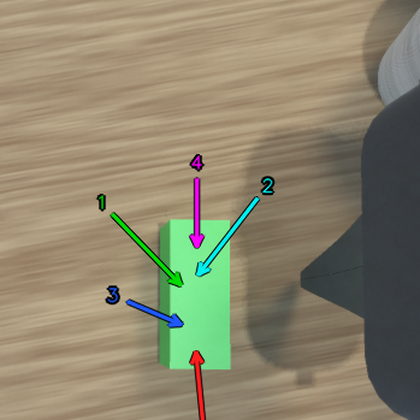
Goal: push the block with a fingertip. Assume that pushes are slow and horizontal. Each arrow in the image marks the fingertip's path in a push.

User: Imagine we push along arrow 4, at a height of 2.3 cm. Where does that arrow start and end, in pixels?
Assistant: From [196, 179] to [196, 245]

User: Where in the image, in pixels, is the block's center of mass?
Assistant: [193, 295]

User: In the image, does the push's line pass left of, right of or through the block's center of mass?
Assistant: Through it

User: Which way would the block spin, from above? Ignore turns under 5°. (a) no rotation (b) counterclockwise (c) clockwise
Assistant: a
